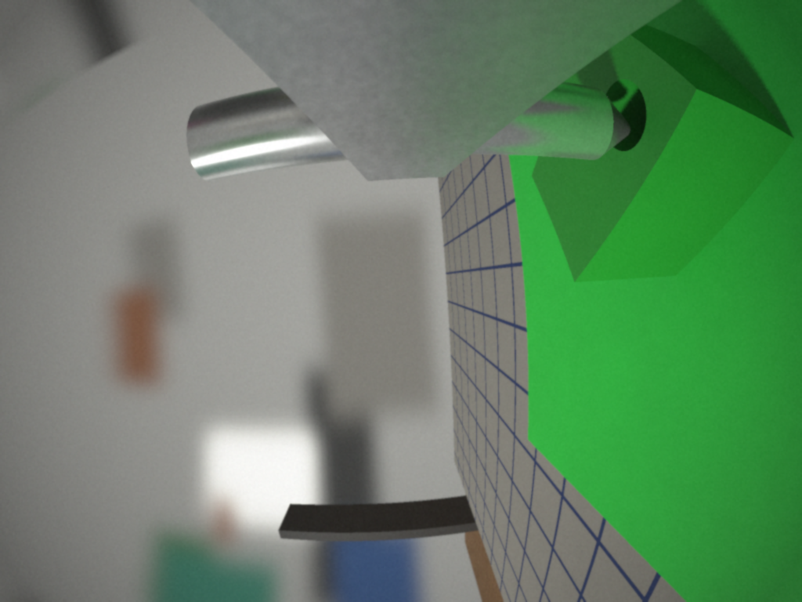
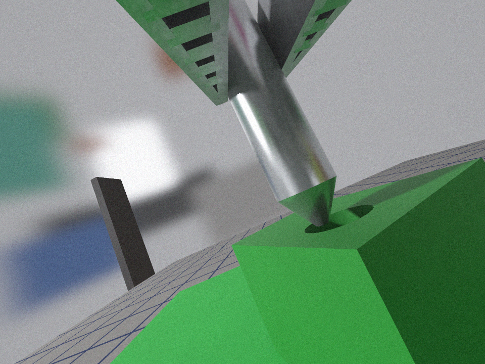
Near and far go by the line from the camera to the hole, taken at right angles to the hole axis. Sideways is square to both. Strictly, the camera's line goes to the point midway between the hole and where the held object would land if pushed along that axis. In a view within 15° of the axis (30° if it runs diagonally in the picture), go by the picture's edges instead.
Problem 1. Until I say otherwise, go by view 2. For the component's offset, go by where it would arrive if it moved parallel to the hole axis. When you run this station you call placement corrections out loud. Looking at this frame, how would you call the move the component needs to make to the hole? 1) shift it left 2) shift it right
2
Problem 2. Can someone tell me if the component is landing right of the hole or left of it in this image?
It's landing left of it.
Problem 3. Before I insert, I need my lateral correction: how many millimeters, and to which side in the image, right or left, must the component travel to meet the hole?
3 mm, right
